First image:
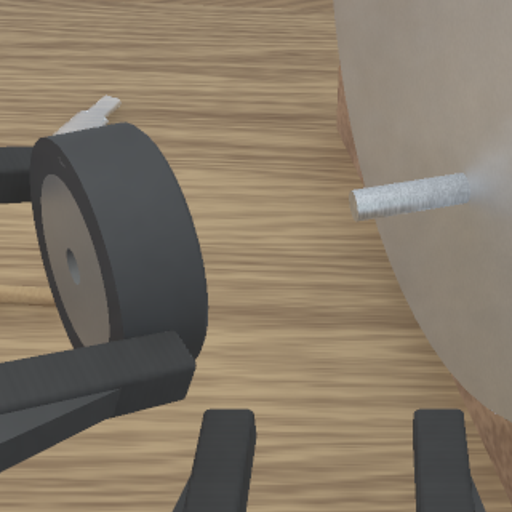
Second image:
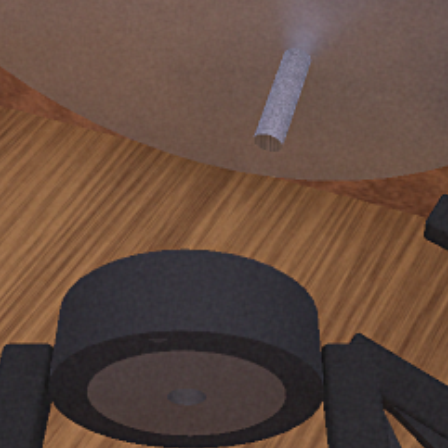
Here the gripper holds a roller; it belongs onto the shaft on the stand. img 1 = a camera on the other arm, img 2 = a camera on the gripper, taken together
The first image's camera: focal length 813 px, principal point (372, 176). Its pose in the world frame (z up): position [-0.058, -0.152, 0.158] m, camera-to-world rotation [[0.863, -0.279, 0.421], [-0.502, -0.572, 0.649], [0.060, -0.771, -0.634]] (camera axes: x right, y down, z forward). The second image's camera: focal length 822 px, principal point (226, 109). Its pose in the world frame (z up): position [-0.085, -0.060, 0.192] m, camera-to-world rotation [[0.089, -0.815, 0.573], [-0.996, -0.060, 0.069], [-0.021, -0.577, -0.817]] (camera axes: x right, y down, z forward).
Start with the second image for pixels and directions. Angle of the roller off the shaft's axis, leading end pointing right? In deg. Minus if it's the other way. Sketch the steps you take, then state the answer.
Leading end at (189, 317)
10 mm back along its center line: (187, 372)
If it were straight, that would be at (169, 372)
The difference has a component of 16.8 px right
At about 6.05 px/mm, that's 16.8 / 6.05 = 2.8 mm
Its tail end leans asin(2.8 / 10) = 16° that way, so its leading end points left
Final answer: -16

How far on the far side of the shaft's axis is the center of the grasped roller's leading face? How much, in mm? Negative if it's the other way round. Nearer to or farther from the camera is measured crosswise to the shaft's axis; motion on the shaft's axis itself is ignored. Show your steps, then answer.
The second image: leading end at (189, 317), shaft at (267, 142)
The first image: leading end at (153, 243), shaft at (353, 206)
Let g be the gap along the axis, d the offset away from the second image's camera, and s the offset to the right in the second image
s ≈ -2.8 mm
In the second image it looks 33.1 mm out along the axis: 0.85 g + 0.53 d + 0.01 s = 33.1
In the first image it looks 0.9 mm across the axis (down is positive): 0.6 d + 0.8 s = 0.9
Solving: g = 35.7 mm, d = 5.2 mm
Final answer: 5.2

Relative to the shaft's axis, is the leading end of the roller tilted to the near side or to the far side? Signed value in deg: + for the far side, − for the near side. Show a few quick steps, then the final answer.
If it were straight, the roller would be seen about 71° from end-on
It's seen about 61° from end-on
Its tail end leans 71 - 61 = 10° to the near side, so its leading end points to the far side
Final answer: 10
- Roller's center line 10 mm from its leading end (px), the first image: (97, 259)
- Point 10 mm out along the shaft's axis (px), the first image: (299, 214)
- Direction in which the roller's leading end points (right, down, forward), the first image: [0.80, -0.22, 0.56]
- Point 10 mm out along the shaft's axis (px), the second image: (252, 186)
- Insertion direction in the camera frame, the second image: [0.31, -0.78, 0.54]
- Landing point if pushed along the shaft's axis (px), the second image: (249, 151)
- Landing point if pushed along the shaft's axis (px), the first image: (346, 211)

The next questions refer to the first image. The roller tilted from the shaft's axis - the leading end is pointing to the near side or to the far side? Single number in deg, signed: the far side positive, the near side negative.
19

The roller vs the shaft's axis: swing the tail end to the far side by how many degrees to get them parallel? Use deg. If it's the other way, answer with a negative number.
19

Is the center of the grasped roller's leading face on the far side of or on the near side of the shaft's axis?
Far side
